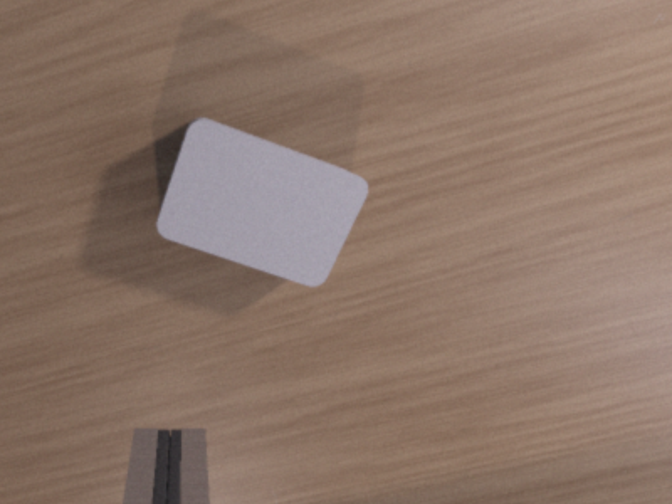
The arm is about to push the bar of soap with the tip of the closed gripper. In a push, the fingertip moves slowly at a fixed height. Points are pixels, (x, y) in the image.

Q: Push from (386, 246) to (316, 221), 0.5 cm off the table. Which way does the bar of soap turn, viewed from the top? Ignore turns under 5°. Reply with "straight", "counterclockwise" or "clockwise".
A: straight
